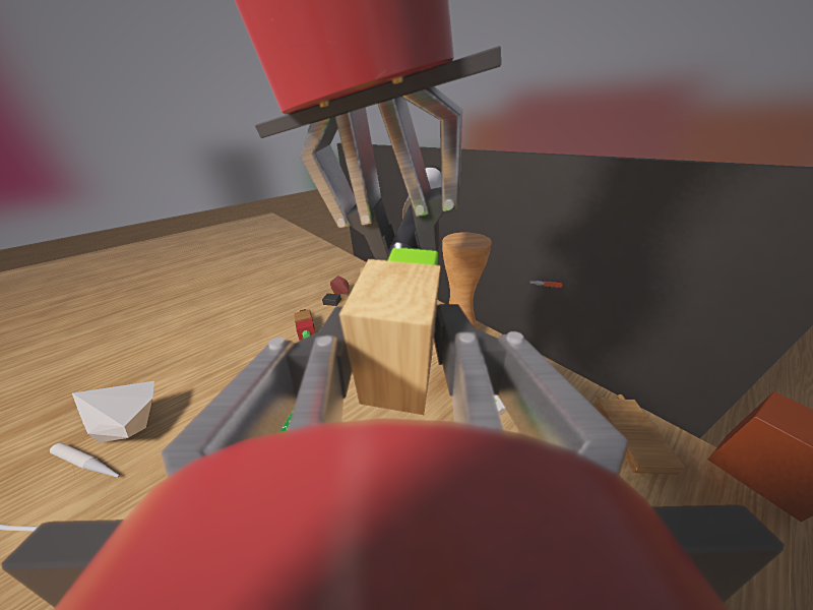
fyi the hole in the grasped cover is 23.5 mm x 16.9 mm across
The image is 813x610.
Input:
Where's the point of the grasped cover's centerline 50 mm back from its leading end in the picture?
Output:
[395, 345]
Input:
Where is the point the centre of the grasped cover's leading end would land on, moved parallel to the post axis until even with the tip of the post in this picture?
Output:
[418, 261]
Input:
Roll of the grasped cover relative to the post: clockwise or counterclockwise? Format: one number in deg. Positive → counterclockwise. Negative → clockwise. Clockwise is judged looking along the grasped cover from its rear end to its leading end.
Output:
1
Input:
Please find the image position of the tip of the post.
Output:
[401, 262]
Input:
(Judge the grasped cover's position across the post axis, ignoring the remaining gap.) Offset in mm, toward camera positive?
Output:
4.5 mm
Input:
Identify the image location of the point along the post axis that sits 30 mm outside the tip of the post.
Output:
[389, 296]
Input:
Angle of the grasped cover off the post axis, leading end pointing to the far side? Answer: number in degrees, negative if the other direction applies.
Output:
1
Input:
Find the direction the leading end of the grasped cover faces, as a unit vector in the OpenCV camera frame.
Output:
[0.19, -0.64, 0.74]
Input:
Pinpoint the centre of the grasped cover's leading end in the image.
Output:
[414, 273]
